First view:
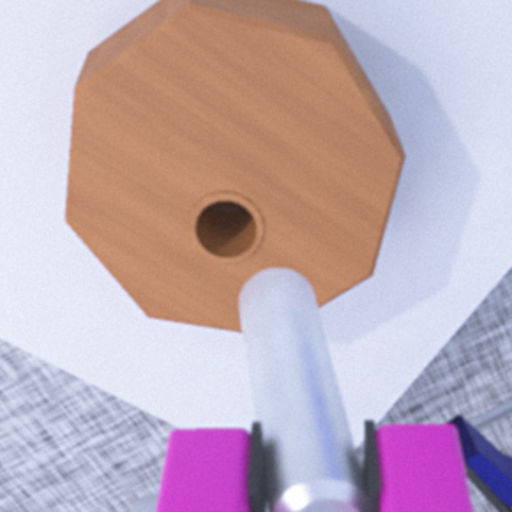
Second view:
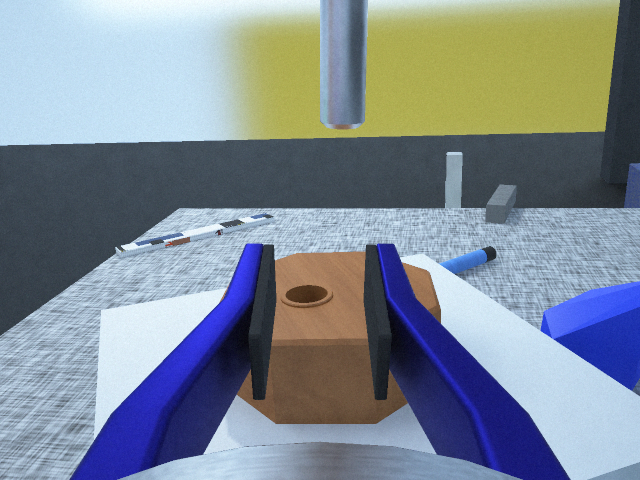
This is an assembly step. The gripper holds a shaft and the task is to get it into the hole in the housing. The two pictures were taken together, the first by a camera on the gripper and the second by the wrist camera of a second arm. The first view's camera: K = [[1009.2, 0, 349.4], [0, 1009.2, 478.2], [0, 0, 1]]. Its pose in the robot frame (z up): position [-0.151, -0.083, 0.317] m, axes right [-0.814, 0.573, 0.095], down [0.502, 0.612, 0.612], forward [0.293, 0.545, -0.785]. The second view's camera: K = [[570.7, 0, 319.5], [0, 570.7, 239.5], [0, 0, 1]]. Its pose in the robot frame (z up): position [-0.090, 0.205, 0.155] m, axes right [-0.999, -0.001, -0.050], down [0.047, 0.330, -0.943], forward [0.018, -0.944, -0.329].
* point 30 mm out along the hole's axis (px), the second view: (301, 219)
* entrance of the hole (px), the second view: (306, 293)
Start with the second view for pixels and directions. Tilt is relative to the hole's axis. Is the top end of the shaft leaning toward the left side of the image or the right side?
Right side
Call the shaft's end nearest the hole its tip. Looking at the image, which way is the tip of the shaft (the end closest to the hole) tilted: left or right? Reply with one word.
left
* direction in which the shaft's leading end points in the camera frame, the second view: [0.00, 0.93, 0.36]
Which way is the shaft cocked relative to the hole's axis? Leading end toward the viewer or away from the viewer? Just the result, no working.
away
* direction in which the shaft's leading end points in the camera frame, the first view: [-0.15, -0.61, 0.78]
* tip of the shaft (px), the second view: (342, 126)
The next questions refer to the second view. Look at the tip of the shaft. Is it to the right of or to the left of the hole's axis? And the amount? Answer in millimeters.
16.3 mm right
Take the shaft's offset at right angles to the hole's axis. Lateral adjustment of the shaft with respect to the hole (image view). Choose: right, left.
Left
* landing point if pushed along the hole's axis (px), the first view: (267, 184)
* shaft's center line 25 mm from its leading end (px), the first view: (288, 359)
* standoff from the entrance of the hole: 62.7 mm
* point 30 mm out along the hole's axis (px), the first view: (226, 281)
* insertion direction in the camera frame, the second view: [0.05, 0.94, 0.33]
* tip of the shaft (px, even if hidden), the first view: (276, 298)
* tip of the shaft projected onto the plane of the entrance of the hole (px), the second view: (348, 288)
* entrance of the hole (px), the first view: (226, 229)
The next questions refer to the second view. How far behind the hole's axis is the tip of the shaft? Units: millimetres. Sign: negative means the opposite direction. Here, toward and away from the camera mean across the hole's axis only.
3.1
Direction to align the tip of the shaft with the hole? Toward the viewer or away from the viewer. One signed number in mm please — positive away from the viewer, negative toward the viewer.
-3.1
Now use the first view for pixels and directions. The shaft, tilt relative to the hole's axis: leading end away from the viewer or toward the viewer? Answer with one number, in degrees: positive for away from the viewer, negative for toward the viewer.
0
